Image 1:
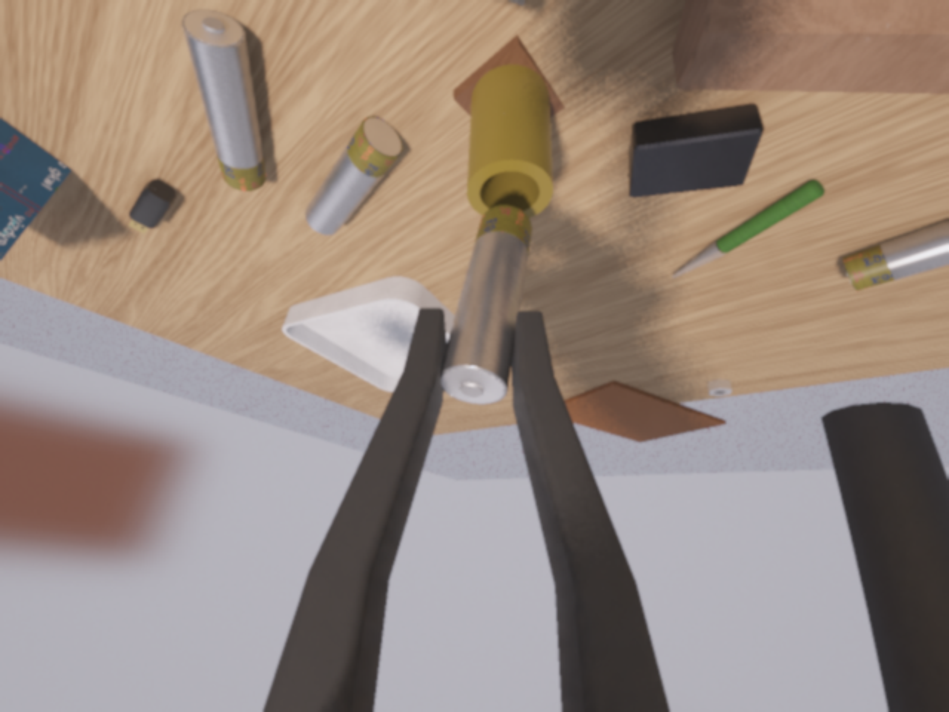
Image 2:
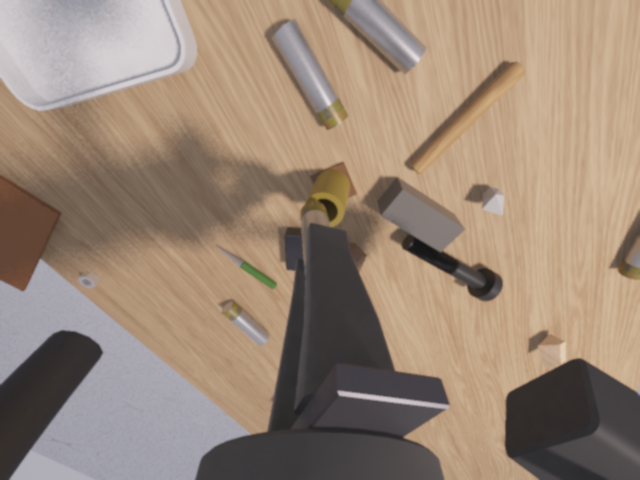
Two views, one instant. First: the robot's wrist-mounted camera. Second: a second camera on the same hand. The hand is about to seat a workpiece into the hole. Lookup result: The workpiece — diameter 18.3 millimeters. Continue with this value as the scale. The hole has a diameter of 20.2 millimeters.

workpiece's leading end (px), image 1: [505, 227]
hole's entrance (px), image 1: [509, 194]
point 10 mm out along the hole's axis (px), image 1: [509, 218]
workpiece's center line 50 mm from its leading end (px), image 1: [481, 341]
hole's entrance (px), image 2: [324, 210]
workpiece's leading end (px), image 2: [313, 213]
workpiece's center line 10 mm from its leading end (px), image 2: [314, 219]
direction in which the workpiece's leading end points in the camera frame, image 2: [-0.09, -0.54, 0.84]
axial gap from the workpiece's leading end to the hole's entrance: 8.7 mm
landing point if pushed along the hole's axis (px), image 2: [315, 206]
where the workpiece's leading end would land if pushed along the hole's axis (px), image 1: [505, 207]

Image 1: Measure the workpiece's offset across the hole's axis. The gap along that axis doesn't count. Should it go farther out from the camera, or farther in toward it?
Farther in toward the camera, 6.5 mm.

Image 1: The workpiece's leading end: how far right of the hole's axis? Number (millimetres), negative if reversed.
-1.2

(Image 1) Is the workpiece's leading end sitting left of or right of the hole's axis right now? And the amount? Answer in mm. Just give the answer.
left, 1.2 mm

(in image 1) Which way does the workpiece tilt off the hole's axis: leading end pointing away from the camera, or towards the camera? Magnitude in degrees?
away, 15°

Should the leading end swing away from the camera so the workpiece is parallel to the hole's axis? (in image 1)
no

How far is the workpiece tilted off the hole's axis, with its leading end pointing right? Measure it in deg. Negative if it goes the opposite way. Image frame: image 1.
7

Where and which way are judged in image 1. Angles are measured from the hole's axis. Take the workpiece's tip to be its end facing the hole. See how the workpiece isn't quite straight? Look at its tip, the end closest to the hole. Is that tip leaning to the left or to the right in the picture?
Right

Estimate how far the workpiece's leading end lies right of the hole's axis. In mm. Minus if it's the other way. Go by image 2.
-6.6

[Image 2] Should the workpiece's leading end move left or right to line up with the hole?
right
